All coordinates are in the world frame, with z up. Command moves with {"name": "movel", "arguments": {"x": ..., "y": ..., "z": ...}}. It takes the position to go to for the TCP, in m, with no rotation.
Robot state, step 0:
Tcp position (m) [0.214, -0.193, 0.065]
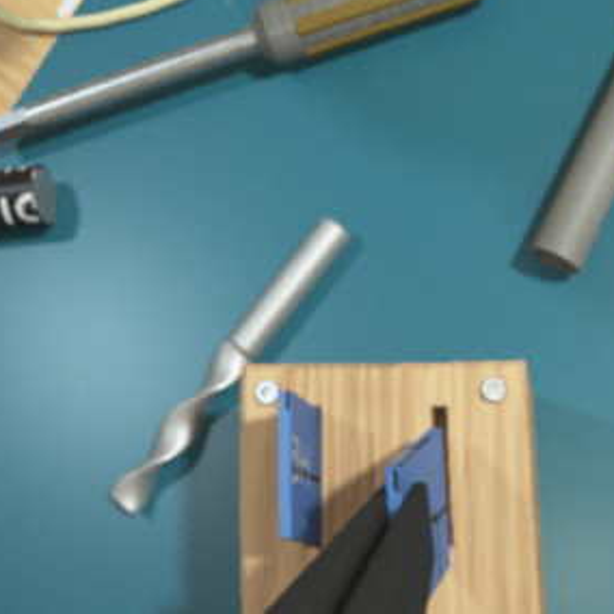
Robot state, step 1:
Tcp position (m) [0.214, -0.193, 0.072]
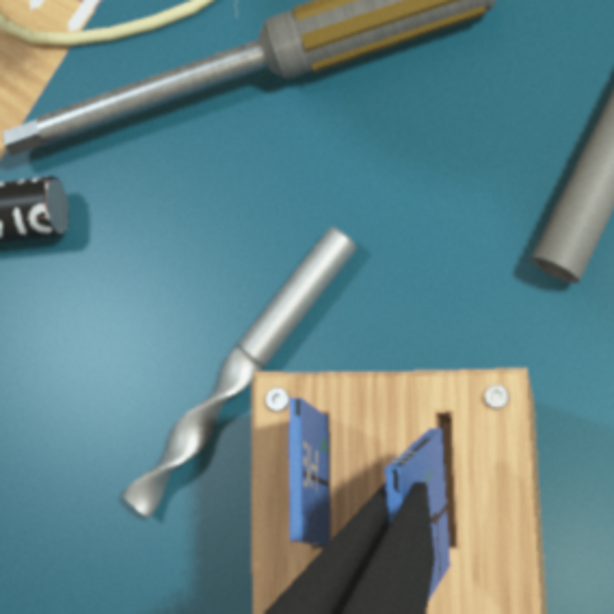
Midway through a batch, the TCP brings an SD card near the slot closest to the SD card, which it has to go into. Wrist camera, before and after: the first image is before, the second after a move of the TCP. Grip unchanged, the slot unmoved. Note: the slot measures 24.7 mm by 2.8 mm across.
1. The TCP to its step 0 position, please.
{"name": "movel", "arguments": {"x": 0.214, "y": -0.193, "z": 0.065}}
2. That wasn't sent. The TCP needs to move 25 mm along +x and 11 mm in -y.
{"name": "movel", "arguments": {"x": 0.239, "y": -0.204, "z": 0.072}}
